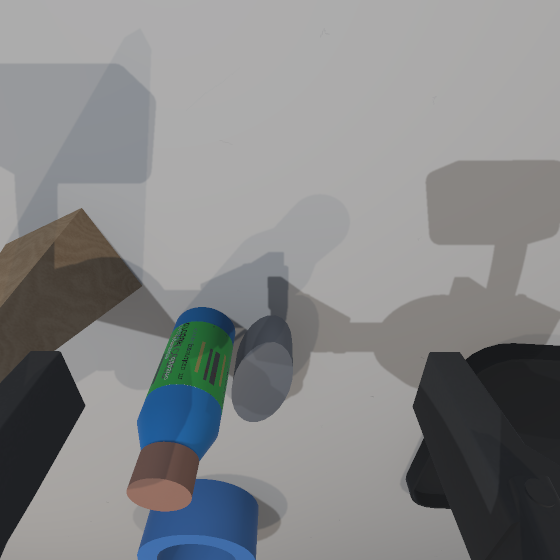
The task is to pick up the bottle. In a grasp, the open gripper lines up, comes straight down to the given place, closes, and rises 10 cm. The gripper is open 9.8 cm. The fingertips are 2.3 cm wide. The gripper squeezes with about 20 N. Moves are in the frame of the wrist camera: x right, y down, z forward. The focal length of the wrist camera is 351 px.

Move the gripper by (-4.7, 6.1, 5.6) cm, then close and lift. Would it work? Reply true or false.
true
